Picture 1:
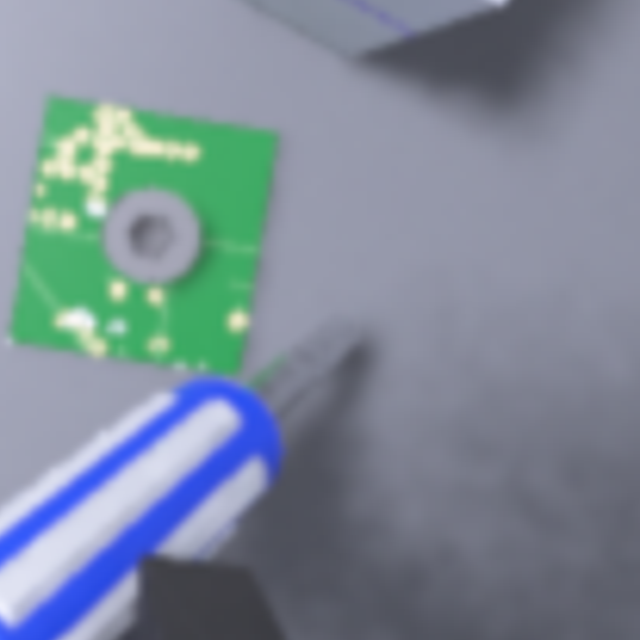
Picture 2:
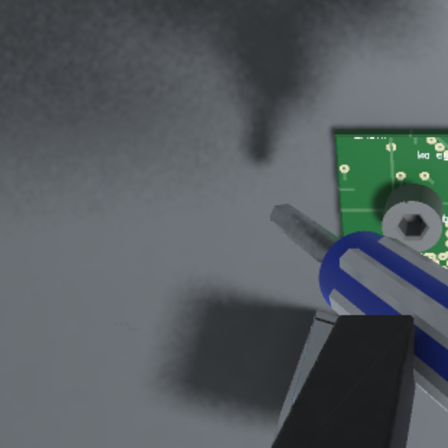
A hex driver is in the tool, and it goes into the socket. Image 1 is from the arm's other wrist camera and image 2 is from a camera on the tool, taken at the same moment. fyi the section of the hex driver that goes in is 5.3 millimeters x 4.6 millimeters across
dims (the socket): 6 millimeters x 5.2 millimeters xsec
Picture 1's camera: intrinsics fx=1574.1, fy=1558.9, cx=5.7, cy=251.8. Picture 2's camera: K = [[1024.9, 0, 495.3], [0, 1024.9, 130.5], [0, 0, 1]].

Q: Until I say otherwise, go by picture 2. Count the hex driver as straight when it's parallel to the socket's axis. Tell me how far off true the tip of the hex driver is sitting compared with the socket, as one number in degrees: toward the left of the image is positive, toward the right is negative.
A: 22°
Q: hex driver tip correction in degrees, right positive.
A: 22
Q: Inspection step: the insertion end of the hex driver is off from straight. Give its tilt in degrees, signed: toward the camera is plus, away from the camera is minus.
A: -24°
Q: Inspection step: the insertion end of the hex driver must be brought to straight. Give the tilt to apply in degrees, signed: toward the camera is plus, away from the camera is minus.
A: 24°
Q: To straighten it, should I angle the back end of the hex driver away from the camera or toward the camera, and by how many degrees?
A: Away from the camera, 24 degrees
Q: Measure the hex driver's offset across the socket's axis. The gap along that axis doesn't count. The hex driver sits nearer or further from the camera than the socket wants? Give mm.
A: Nearer, 1.6 mm.
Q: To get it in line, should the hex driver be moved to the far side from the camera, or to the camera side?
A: To the far side from the camera, 1.6 mm.
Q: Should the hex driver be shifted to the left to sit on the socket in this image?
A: No
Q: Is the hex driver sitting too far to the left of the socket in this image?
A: Yes
